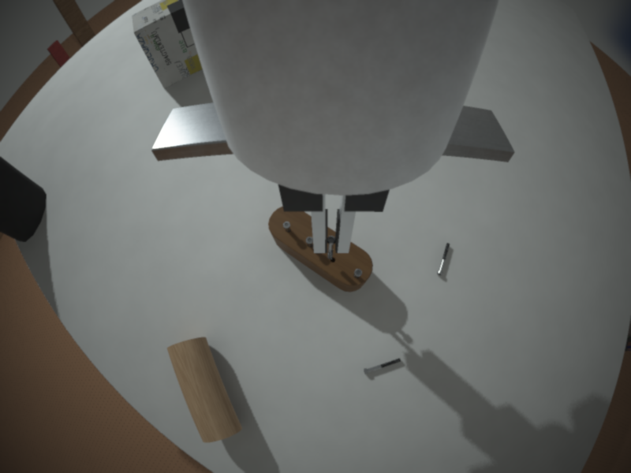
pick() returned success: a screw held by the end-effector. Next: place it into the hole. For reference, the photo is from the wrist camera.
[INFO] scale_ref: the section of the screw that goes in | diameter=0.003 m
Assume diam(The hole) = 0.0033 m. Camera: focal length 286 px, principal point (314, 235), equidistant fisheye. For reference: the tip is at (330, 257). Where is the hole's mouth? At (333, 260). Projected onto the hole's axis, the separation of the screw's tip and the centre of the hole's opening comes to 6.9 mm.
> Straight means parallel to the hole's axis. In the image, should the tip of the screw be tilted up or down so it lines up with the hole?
up
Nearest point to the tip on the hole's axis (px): (333, 257)
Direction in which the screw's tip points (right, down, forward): [0.02, 0.43, 0.90]
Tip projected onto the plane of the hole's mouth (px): (329, 259)
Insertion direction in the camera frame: [0.03, 0.34, 0.94]
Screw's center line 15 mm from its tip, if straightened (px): (330, 250)
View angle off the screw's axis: 21 degrees
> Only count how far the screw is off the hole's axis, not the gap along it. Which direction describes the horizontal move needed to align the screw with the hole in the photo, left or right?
Right
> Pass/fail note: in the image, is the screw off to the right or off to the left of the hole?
Off to the left
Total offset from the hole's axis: 2.1 mm
